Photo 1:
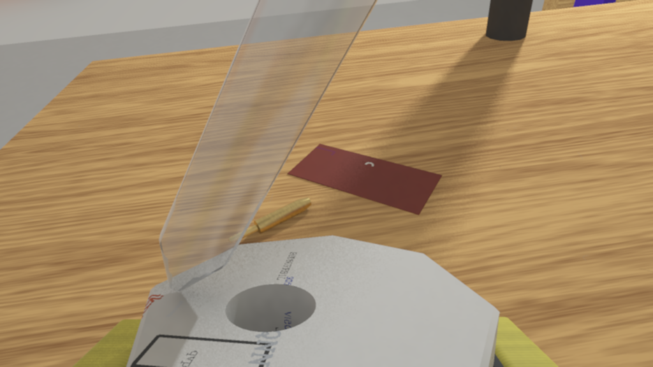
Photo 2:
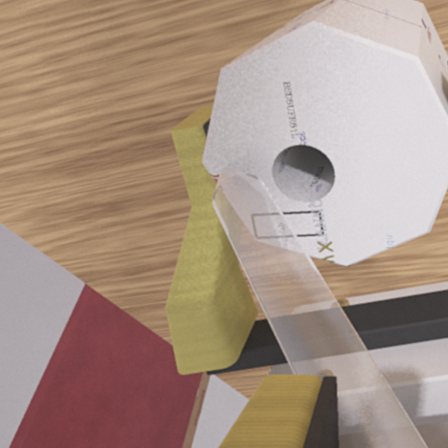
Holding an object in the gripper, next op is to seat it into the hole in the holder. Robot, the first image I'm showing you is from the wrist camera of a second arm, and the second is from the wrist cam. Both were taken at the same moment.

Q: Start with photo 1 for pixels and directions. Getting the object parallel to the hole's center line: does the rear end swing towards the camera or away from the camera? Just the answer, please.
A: Away

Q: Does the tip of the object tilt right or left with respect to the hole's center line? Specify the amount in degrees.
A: 22 degrees left

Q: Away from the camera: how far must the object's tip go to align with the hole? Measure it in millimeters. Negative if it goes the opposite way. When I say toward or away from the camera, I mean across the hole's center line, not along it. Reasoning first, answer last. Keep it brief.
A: Photo 1: tip at x=177, y=284, hole at x=271, y=305
Photo 2: tip at x=226, y=172, hole at x=303, y=174
Let g be the gap along the axis, d the offset away from photo 1's camera, and s the offset to the right in photo 1
s ≈ -12.5 mm
In photo 1 it looks 3.9 mm out along the axis: 0.86 g + 0.5 d + 0.07 s = 3.9
In photo 2 it looks -13.1 mm across the axis (right is positive): -0.82 d + 0.57 s = -13.1
Solving: g = 1.3 mm, d = 7.3 mm
=> -7.3
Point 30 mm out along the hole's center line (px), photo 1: x=264, y=77
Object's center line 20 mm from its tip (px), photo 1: x=228, y=181
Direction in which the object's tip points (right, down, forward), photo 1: [-0.49, 0.74, 0.47]
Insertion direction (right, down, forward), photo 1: [-0.01, 0.97, 0.22]
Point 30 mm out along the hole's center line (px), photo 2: x=262, y=255
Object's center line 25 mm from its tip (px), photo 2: x=270, y=251
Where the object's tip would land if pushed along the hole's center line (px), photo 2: x=228, y=169
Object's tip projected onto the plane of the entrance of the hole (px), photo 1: x=178, y=292
